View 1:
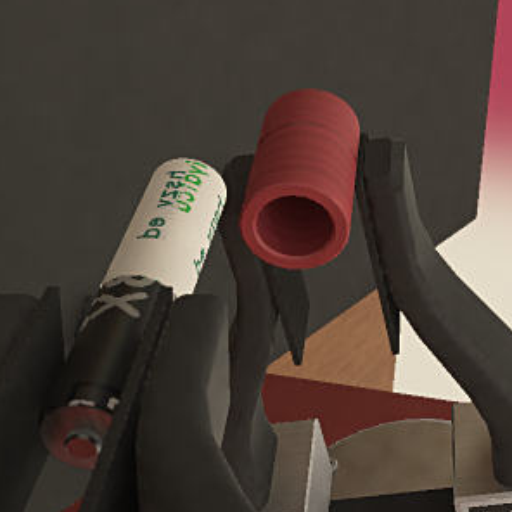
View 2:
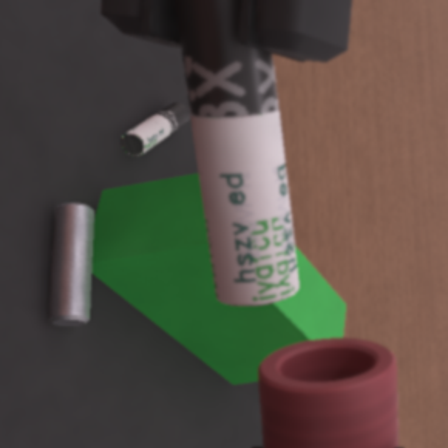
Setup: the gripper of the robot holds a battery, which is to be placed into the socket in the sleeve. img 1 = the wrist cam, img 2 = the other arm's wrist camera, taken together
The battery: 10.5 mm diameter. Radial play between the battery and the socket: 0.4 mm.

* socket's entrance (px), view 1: (294, 228)
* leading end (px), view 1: (189, 187)
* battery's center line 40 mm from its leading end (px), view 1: (98, 408)
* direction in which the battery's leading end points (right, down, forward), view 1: [0.03, -0.52, 0.85]
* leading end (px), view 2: (258, 294)
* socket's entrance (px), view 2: (328, 361)
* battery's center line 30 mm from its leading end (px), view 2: (229, 66)
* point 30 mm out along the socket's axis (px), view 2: (315, 118)
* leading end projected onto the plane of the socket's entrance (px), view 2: (260, 323)
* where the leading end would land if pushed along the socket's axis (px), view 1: (195, 170)

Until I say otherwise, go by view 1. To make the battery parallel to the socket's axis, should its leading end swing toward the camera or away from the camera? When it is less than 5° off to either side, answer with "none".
none

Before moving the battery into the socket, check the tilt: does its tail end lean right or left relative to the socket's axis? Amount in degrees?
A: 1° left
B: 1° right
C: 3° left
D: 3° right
C

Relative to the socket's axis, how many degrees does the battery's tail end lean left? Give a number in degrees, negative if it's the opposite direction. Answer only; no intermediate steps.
3

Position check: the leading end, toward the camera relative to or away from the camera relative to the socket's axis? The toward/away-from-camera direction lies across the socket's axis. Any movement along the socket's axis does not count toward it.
toward

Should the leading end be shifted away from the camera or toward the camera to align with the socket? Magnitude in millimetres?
away, 6 mm

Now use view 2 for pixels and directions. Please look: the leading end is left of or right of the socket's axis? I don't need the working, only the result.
left

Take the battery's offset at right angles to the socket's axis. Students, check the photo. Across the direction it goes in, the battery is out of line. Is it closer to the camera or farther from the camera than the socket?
Farther
